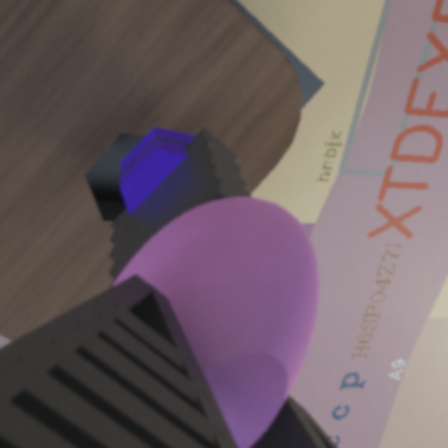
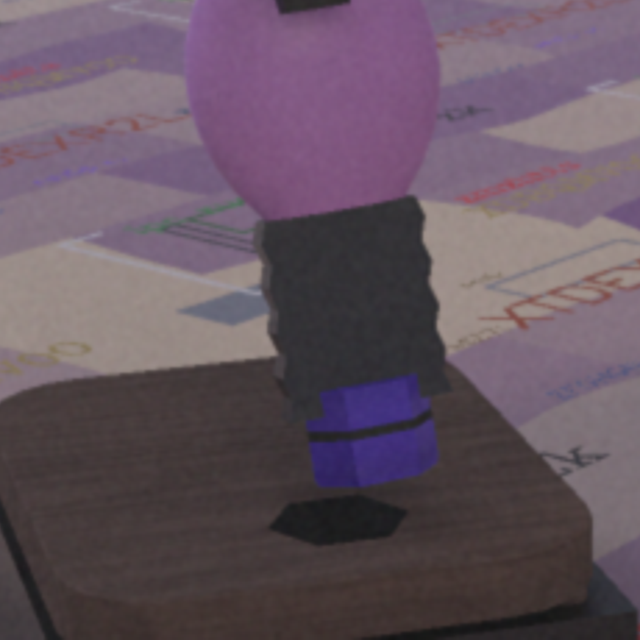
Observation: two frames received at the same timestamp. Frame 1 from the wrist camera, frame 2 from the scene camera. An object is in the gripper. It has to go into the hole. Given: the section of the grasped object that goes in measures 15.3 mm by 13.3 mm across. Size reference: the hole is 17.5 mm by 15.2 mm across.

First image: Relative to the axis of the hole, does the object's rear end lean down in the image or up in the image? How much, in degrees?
6° up
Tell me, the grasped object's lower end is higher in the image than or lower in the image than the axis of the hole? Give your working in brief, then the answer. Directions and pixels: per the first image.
Tip at [169, 171], hole at [138, 180]
Gap along the axis ≈ 5.2 mm
Pushed straight in, it lands at [160, 158]
Its miss has a component of 19.2 px up in the image
Scale that way ≈ 5.74 px/mm
Offset = 19.2 / 5.74 = 3.3 mm
Answer: higher
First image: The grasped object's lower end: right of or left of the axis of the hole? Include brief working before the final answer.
Tip at [169, 171], hole at [138, 180]
Gap along the axis ≈ 5.2 mm
Pushed straight in, it lands at [160, 158]
Its miss has a component of 22.7 px right
Scale that way ≈ 6.18 px/mm
Offset = 22.7 / 6.18 = 3.7 mm
Answer: right
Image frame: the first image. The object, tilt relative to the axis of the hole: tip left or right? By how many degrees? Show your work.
Tip at [169, 171]
50 mm back along its center line: [194, 334]
If it were straight, that would be at [296, 362]
The difference has a component of 99.5 px left
At about 9.15 px/mm, that's 99.5 / 9.15 = 10.9 mm
Its rear end leans asin(10.9 / 50) = 13° that way, so its tip points right
Answer: 13° right
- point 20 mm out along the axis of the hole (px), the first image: [173, 239]
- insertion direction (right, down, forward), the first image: [-0.30, -0.47, 0.83]
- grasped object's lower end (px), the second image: [378, 474]
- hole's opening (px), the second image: [338, 519]
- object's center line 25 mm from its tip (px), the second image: [345, 268]
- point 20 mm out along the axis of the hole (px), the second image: [333, 359]
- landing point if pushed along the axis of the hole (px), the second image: [379, 515]
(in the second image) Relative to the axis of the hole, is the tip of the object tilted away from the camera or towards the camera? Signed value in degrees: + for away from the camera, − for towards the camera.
-12
